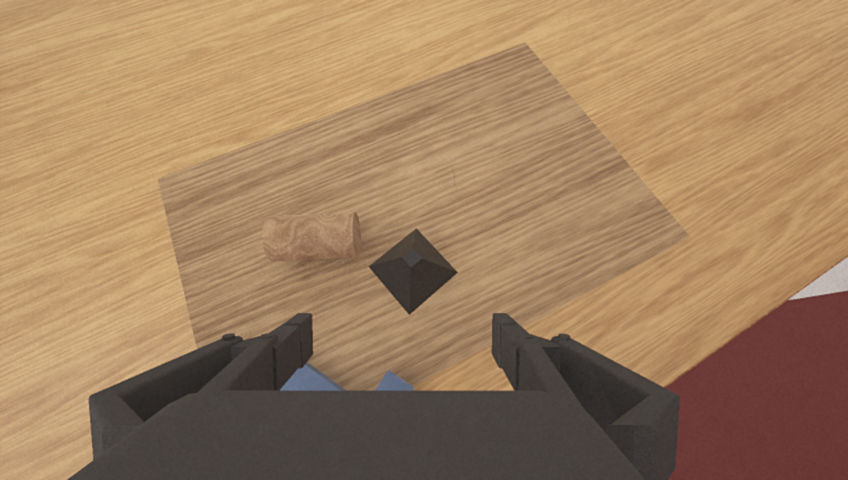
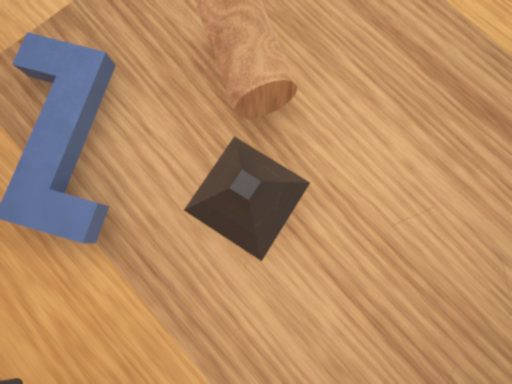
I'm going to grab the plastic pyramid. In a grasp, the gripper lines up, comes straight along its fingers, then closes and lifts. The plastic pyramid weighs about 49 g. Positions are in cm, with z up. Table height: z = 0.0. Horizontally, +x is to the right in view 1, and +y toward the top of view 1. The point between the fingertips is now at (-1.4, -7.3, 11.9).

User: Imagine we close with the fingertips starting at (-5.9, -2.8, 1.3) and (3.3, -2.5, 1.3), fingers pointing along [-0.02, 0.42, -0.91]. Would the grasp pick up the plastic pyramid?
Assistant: No.
